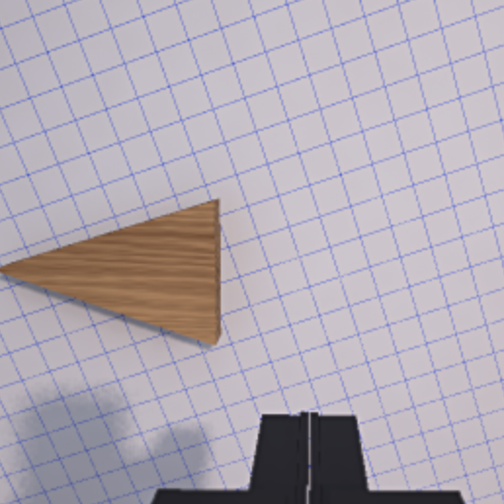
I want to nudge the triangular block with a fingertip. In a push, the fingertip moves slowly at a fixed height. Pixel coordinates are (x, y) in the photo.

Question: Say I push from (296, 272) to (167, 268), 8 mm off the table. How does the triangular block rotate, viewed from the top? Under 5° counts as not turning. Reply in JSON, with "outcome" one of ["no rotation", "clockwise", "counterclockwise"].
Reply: {"outcome": "no rotation"}
